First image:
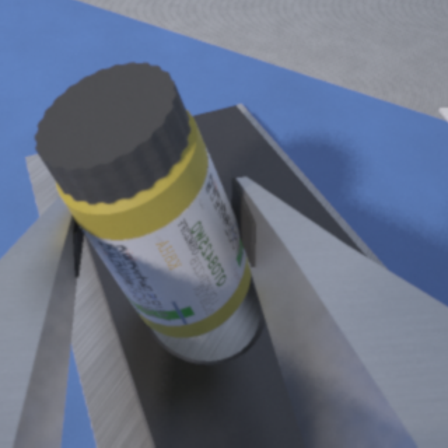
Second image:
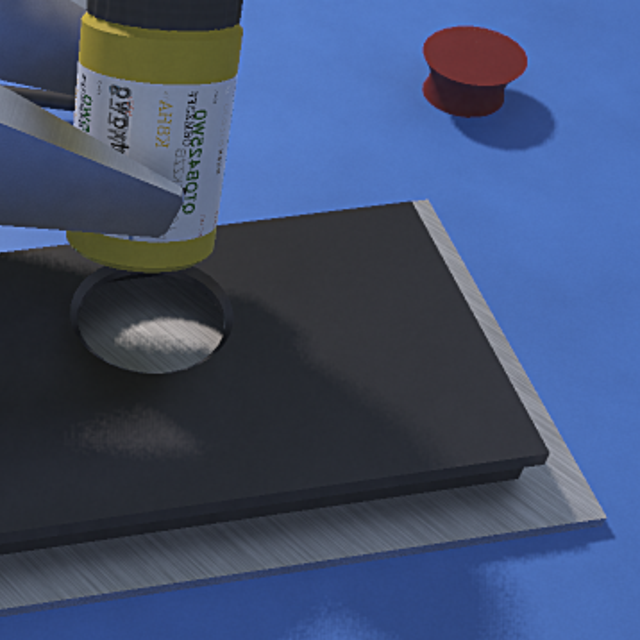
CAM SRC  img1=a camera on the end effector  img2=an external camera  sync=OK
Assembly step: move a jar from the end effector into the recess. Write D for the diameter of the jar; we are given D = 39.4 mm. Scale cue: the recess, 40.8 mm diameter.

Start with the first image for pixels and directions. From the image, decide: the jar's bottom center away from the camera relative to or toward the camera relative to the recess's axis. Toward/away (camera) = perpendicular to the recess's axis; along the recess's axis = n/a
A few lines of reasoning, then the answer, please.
The first image: bottom at (191, 274), recess at (201, 293)
The second image: bottom at (138, 246), recess at (151, 312)
Let g be the gap along the axis, d the offset away from the first image's camera, and s the offset to the right in the first image
s ≈ -4.1 mm
In the first image it looks 4.5 mm out along the axis: 0.54 g + 0.84 d + 0.02 s = 4.5
In the second image it looks 17.2 mm out along the axis: 0.7 g - 0.21 d - 0.68 s = 17.2
Solving: g = 18.6 mm, d = -6.5 mm
Answer: Toward
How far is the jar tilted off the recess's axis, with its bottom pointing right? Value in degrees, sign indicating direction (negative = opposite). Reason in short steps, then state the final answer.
Bottom at (191, 274)
50 mm back along its center line: (135, 169)
If it were straight, that would be at (205, 159)
The difference has a component of 67.6 px left
At about 3.74 px/mm, that's 67.6 / 3.74 = 18.1 mm
Its top leans asin(18.1 / 50) = 21° that way, so its bottom points right
Answer: +21
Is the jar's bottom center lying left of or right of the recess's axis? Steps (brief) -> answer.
Bottom at (191, 274), recess at (201, 293)
Gap along the axis ≈ 18.6 mm
Pushed straight in, it lands at (187, 309)
Its miss has a component of 12.2 px left
Scale that way ≈ 2.98 px/mm
Offset = 12.2 / 2.98 = 4.1 mm
Answer: Left
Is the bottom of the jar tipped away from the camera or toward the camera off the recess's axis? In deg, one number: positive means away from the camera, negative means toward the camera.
+5
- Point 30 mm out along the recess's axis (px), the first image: (209, 236)
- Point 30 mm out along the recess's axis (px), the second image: (158, 230)
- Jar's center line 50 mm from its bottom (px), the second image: (158, 55)
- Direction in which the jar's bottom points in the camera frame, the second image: [-0.05, 0.87, 0.49]
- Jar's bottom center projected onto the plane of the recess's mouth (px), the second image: (135, 296)
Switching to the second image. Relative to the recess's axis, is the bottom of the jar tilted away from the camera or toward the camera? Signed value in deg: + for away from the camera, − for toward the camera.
-22
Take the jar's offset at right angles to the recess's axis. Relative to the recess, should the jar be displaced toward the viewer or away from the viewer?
Toward the viewer
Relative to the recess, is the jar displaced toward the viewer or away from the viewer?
Away from the viewer
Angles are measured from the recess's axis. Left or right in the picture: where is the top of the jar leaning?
Right
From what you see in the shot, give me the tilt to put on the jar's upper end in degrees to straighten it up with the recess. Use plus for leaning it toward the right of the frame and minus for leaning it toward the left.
-2°
